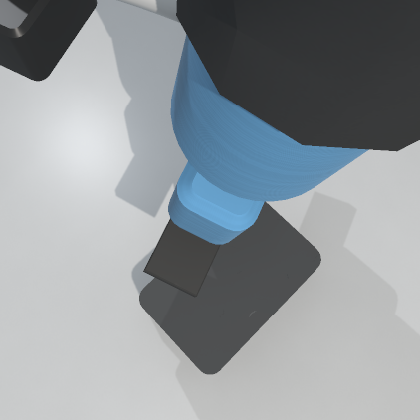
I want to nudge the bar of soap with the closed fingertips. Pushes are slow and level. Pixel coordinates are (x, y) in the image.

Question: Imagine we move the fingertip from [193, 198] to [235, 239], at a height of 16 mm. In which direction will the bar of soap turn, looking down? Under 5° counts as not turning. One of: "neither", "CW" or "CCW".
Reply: CW
